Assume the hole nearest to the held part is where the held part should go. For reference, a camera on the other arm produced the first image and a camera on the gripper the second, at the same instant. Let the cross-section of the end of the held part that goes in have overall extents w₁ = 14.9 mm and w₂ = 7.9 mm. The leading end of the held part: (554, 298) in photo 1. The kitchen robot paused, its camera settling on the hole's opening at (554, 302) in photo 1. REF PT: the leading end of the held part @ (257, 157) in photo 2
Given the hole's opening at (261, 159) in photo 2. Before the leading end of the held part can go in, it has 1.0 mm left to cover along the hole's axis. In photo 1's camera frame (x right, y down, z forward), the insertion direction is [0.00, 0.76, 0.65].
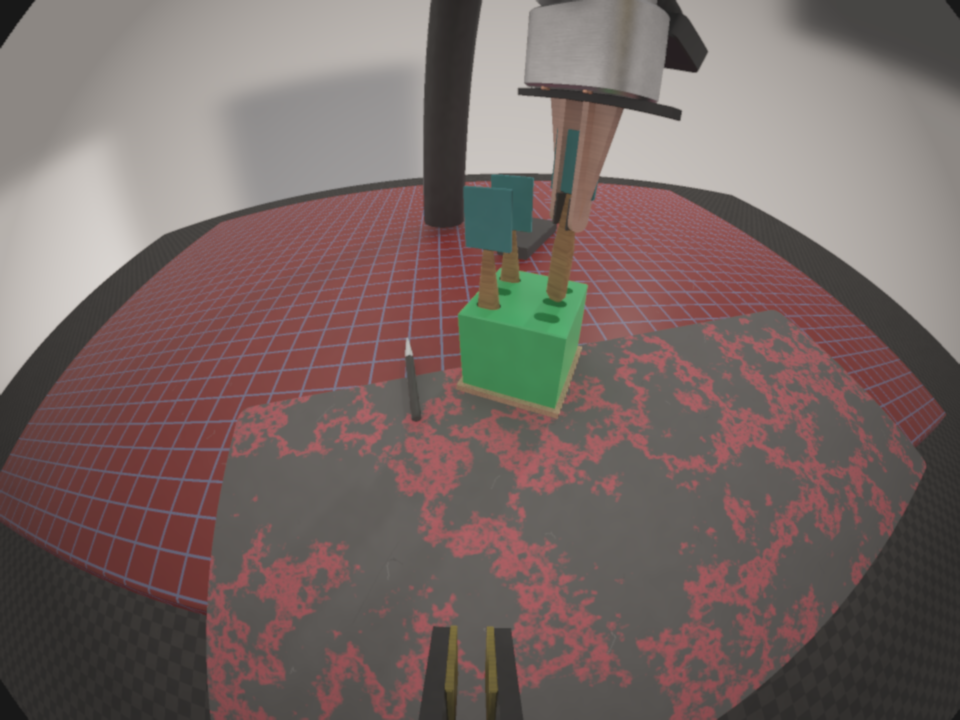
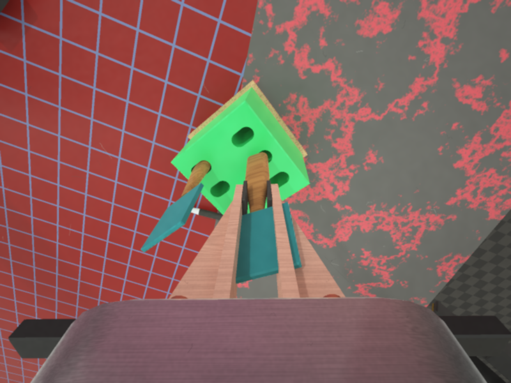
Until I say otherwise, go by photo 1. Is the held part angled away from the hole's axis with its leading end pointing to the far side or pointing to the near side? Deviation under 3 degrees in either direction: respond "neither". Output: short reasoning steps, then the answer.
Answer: Leading end at (554, 298)
30 mm back along its center line: (561, 260)
If it were straight, that would be at (558, 259)
The difference has a component of 0.3 px to the near side
At about 0.59 px/mm, that's 0.3 / 0.59 = 0.5 mm
Its tail end leans asin(0.5 / 30) = 1° that way, so its leading end points to the far side
So: neither
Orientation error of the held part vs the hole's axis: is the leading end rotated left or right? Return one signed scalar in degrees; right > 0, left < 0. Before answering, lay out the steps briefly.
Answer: Leading end at (554, 298)
30 mm back along its center line: (561, 260)
If it were straight, that would be at (558, 259)
The difference has a component of 2.8 px right
At about 1.52 px/mm, that's 2.8 / 1.52 = 1.8 mm
Its tail end leans asin(1.8 / 30) = 3° that way, so its leading end points left
So: -3
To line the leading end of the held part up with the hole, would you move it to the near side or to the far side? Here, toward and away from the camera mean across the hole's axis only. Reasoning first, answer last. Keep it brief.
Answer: Photo 1: leading end at (554, 298), hole at (554, 302)
Photo 2: leading end at (257, 157), hole at (261, 159)
Let g be the gap along the axis, d the offset away from photo 1's camera, and s the offset to the right in photo 1
s ≈ -0.1 mm
In photo 1 it looks 2.7 mm out along the axis: 0.87 g + 0.5 d = 2.7
In photo 2 it looks -3.0 mm across the axis (right is positive): -0.81 d + 0.58 s = -3.0
Solving: g = 1.0 mm, d = 3.6 mm
So: Near side
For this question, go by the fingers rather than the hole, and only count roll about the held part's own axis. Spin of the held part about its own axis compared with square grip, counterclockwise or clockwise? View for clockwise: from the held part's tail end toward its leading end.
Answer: Counterclockwise
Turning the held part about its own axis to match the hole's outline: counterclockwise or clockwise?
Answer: Counterclockwise
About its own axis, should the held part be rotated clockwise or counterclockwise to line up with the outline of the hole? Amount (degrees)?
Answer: Counterclockwise, 19 degrees
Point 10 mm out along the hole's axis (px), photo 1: (556, 290)
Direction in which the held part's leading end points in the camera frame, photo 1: [-0.05, 0.75, 0.66]
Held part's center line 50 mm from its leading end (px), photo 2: (257, 188)
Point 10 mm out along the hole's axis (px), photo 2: (260, 165)
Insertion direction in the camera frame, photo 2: [0.06, -0.49, 0.87]
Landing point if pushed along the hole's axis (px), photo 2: (257, 156)
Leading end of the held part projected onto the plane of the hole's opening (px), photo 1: (554, 300)
